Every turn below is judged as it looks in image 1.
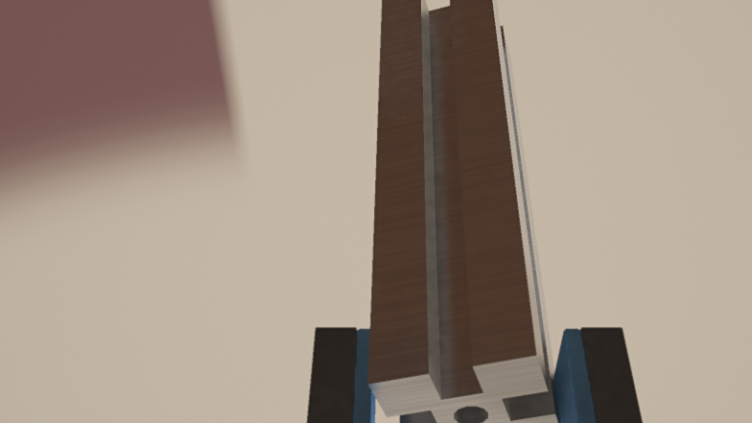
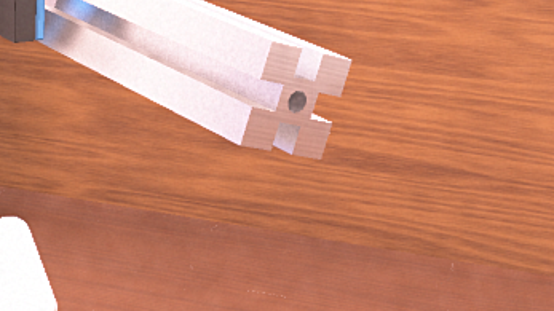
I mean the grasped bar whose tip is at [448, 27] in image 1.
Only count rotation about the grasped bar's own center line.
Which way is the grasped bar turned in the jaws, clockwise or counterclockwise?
counterclockwise
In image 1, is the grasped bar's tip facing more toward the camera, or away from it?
away
